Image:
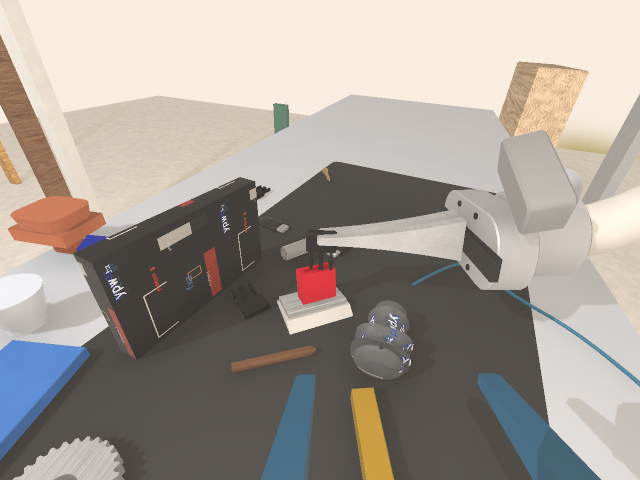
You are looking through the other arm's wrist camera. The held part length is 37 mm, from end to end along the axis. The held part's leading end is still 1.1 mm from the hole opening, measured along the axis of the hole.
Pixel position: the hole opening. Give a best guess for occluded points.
(315, 268)
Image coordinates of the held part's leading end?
(320, 268)
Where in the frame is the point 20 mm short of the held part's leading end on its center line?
(321, 249)
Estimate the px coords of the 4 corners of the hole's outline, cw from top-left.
(302, 270), (325, 264), (328, 267), (304, 272)
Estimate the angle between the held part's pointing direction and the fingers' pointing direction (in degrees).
86
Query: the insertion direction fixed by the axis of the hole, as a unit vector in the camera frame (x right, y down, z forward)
[0.03, 0.92, 0.39]
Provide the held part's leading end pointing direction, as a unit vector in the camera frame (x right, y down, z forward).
[-0.04, 0.85, 0.52]
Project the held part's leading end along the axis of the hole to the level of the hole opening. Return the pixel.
(320, 269)
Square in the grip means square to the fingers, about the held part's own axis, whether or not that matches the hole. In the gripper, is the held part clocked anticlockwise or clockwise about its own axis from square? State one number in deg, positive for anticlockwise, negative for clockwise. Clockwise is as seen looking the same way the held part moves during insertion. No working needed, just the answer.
0
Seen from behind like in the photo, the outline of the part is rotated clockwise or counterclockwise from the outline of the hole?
clockwise
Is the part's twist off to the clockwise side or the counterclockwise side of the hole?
clockwise
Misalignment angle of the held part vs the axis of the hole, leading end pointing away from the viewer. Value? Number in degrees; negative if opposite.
9
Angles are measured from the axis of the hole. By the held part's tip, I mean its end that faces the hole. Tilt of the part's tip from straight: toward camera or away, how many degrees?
Away, 9°
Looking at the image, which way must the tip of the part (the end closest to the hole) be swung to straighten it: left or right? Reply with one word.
right
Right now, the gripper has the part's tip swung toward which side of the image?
Left
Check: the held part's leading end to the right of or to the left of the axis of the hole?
right
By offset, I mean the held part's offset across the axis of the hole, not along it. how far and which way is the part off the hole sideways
4.7 mm right
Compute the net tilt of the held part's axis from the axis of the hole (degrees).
9
